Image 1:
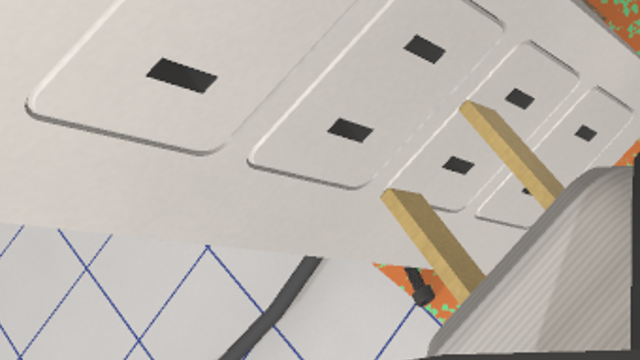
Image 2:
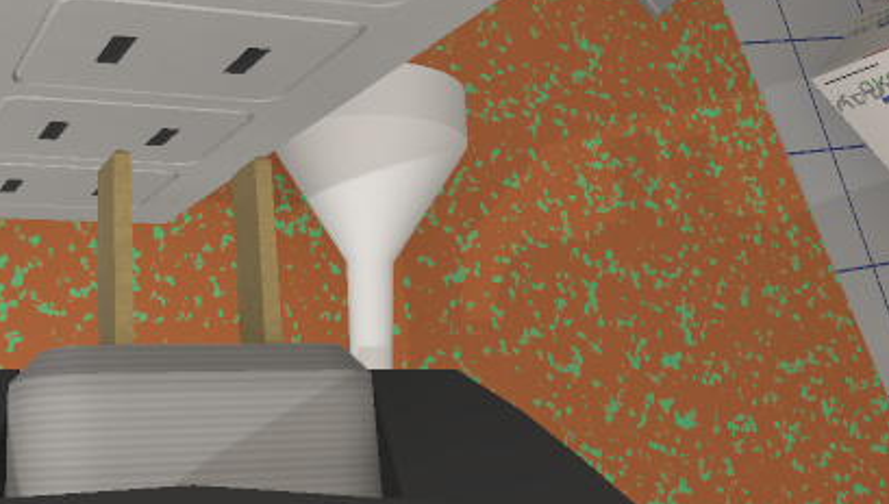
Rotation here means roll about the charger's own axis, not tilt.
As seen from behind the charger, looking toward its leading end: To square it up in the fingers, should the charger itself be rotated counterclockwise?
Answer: yes

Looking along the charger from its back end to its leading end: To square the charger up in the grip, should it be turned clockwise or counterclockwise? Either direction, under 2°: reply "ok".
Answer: counterclockwise

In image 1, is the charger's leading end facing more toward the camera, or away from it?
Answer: away
